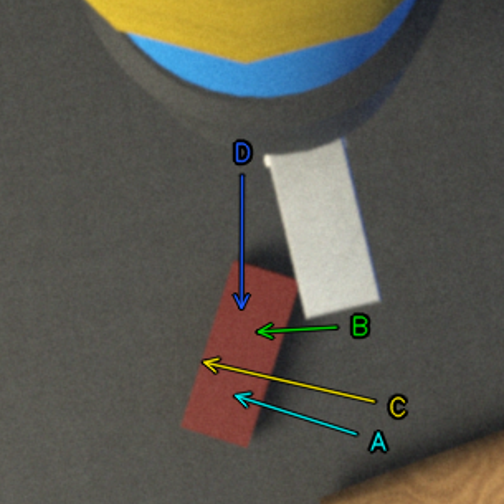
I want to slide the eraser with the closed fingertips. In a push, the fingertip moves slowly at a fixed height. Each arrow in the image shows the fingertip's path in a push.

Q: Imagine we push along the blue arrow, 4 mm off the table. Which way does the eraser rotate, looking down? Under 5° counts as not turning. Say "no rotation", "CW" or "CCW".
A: no rotation
